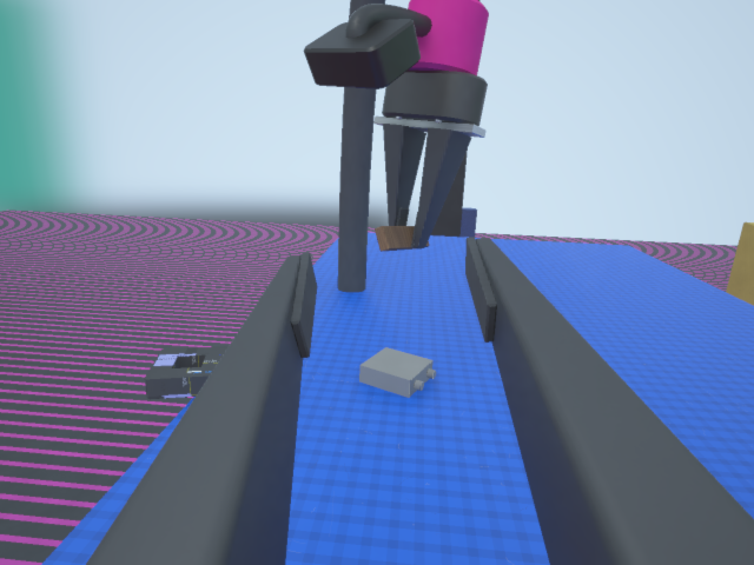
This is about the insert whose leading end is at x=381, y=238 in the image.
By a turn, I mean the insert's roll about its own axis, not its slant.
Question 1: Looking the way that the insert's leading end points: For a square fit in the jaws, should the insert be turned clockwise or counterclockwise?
counterclockwise

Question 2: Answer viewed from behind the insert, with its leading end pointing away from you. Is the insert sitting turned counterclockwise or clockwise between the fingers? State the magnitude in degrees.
29° clockwise

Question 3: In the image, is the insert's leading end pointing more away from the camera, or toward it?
toward

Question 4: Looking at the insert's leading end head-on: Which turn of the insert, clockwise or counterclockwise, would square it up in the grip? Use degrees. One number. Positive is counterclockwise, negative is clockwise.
-29
